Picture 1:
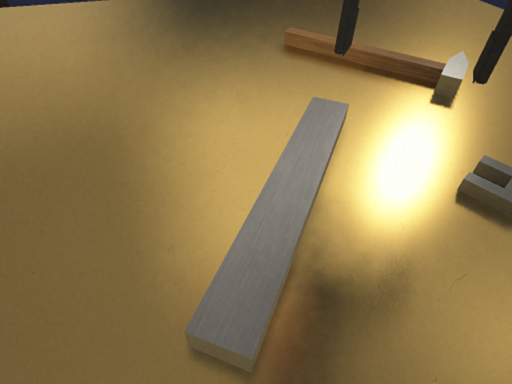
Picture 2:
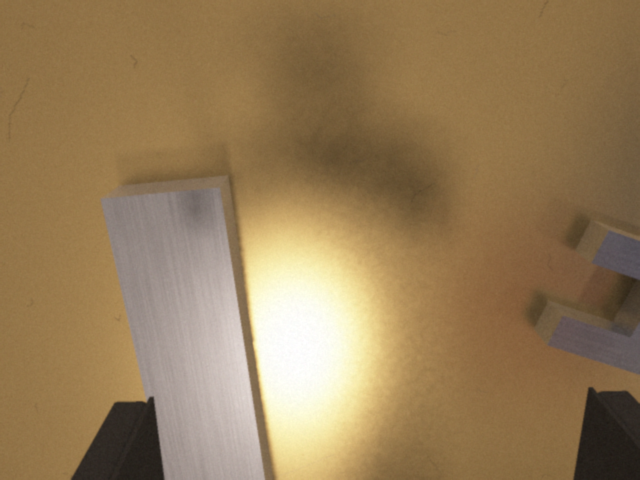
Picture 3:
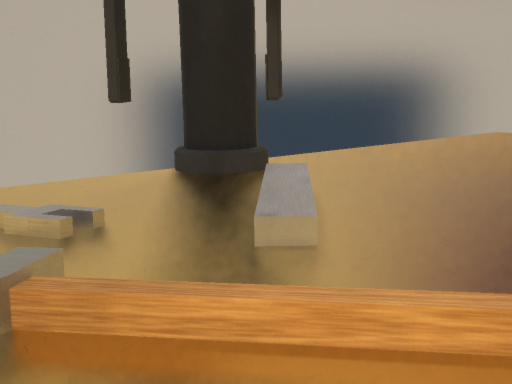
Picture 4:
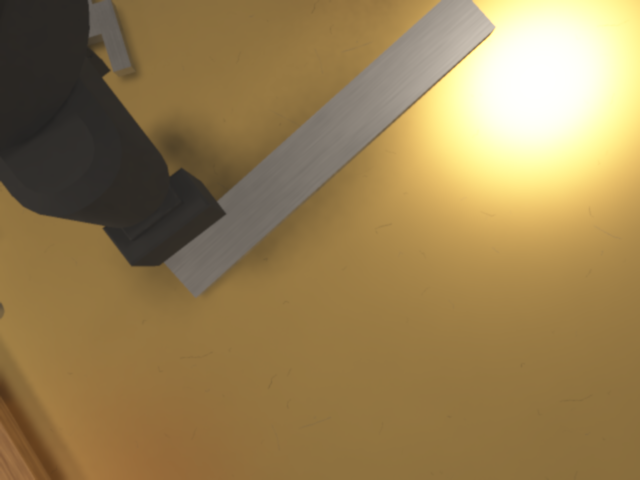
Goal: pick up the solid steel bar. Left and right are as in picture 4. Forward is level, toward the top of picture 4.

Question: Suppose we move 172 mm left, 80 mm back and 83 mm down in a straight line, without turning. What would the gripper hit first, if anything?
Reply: The hammer
